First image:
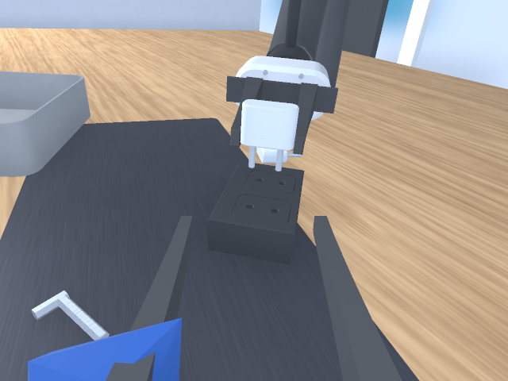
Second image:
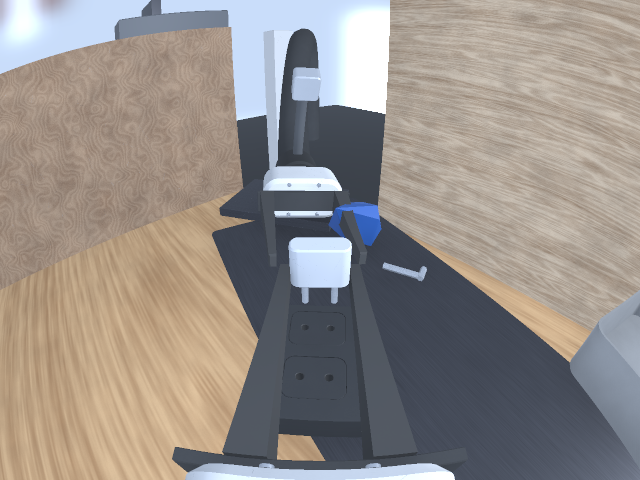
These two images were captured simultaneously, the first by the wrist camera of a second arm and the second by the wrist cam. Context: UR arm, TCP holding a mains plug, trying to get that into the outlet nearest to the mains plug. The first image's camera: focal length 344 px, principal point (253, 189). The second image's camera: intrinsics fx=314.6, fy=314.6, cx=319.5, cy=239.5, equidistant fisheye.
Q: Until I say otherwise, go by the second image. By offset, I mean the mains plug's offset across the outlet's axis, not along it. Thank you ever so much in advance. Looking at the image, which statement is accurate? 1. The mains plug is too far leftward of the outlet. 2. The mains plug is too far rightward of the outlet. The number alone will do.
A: 2
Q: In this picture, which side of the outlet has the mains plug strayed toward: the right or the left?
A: It has strayed toward the right.
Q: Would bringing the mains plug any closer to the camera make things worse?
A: Yes
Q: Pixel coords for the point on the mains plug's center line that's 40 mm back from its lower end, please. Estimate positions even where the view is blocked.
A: (320, 252)
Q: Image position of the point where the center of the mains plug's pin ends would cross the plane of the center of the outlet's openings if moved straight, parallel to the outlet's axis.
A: (319, 331)
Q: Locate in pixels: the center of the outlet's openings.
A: (317, 327)
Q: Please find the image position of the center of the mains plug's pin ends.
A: (319, 301)
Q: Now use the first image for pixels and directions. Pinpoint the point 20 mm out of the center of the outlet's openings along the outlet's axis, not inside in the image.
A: (264, 185)
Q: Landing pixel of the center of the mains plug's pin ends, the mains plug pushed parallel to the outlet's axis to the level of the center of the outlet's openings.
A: (261, 205)
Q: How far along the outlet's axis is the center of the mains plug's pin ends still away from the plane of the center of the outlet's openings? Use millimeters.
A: 30.8 mm
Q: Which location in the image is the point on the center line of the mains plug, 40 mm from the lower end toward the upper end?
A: (269, 113)
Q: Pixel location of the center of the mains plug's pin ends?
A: (264, 168)
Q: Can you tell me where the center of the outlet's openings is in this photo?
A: (262, 208)
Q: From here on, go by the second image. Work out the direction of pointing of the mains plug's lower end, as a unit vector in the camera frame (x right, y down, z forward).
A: [-0.01, 0.84, 0.54]
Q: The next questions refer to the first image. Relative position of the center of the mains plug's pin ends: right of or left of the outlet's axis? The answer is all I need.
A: Left
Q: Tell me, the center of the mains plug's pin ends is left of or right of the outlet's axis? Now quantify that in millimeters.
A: Left, 1.1 mm
